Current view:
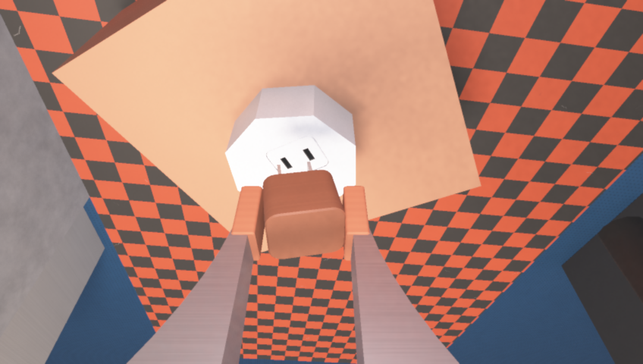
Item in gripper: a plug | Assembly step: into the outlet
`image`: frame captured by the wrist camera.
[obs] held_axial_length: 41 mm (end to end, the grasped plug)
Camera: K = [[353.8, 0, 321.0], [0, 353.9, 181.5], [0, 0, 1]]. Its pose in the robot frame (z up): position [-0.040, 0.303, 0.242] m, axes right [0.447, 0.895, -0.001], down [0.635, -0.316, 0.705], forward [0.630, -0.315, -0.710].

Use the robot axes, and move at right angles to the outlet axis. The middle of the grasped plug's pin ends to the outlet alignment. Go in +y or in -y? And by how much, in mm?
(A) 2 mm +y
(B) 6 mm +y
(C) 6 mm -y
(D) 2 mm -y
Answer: C

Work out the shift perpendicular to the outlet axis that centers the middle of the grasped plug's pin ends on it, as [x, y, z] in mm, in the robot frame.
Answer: [11.0, -5.6, 0.0]

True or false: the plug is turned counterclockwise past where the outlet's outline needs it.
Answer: False

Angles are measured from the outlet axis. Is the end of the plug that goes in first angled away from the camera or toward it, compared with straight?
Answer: away

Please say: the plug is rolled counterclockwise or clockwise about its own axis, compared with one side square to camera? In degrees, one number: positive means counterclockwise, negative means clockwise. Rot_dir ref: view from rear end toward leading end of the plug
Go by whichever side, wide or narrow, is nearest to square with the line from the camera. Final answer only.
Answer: -6

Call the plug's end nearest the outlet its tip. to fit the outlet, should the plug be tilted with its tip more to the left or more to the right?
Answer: right

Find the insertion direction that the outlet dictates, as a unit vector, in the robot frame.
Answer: [0.00, 0.00, -1.00]

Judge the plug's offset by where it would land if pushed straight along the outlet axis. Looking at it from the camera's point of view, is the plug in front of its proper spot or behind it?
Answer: front

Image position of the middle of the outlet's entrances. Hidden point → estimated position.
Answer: [297, 158]

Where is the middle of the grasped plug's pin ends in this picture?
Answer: [293, 168]

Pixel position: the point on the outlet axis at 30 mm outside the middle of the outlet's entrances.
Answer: [294, 204]

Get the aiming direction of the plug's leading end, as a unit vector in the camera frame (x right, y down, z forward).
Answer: [-0.17, -0.57, 0.80]

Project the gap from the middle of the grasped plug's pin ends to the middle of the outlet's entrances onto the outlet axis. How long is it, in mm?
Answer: 20 mm

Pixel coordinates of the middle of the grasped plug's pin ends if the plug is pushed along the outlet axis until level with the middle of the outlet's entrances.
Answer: [296, 139]
